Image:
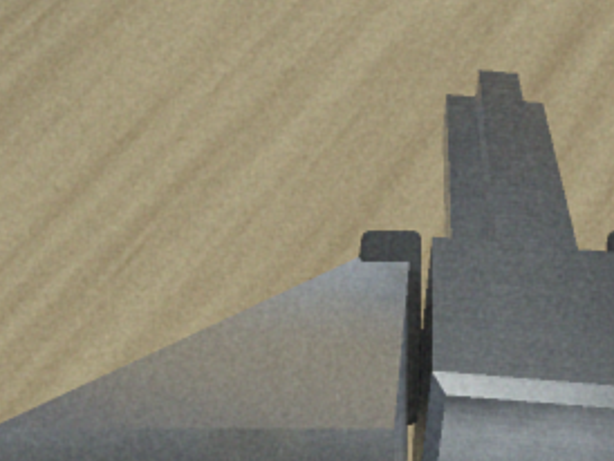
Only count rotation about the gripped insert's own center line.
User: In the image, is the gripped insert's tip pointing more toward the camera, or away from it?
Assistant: Away
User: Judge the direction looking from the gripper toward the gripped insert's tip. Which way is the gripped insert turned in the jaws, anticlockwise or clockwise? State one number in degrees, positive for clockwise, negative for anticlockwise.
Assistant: 6
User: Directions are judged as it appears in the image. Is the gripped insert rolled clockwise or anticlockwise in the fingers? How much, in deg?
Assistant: 6 degrees clockwise
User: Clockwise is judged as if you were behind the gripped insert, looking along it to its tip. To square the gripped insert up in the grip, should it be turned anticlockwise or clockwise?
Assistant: Anticlockwise
